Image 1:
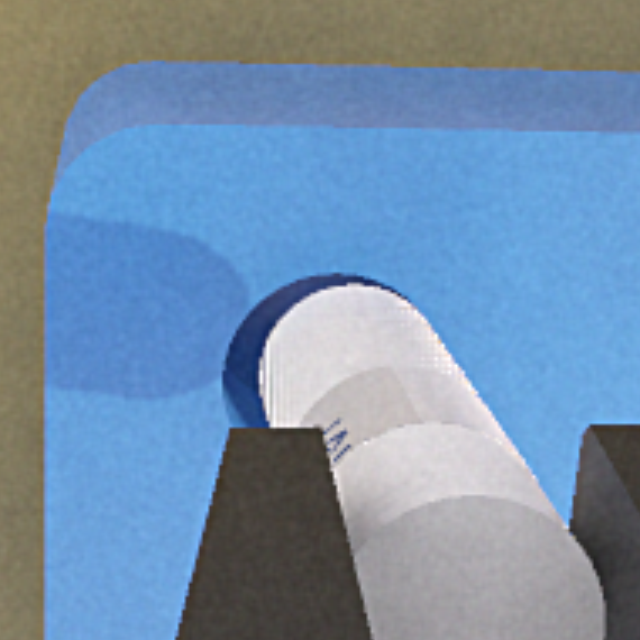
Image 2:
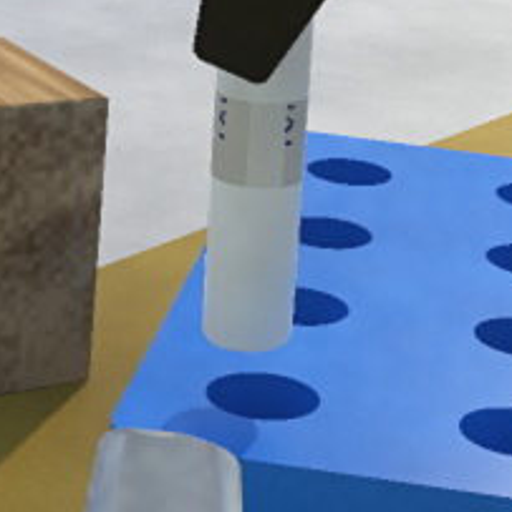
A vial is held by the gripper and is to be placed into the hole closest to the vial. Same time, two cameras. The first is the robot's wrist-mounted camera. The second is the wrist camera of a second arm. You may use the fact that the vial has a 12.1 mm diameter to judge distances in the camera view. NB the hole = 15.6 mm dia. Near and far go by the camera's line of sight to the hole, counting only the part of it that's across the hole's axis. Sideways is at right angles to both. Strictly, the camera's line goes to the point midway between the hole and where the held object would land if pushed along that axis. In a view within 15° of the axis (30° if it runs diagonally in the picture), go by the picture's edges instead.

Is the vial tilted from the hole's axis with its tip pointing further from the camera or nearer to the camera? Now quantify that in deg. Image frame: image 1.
further, 1°
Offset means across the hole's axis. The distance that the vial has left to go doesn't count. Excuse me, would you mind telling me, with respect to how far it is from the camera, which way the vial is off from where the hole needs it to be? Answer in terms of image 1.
Too near the camera
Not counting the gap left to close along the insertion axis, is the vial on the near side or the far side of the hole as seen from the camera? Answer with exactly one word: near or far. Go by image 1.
near
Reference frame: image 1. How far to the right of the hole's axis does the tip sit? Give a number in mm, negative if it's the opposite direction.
1.3
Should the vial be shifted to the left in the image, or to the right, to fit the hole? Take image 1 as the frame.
It should be shifted to the left.
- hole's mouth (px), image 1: [333, 382]
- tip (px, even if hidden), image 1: [350, 372]
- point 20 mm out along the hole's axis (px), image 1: [366, 472]
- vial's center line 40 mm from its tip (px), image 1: [445, 580]
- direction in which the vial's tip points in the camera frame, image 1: [-0.10, -0.21, 0.97]
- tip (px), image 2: [246, 336]
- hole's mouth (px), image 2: [262, 395]
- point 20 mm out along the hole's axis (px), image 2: [276, 258]
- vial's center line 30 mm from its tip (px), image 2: [260, 123]
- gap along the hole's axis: 8.2 mm
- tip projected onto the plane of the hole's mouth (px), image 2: [241, 392]
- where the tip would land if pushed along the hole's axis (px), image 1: [337, 340]
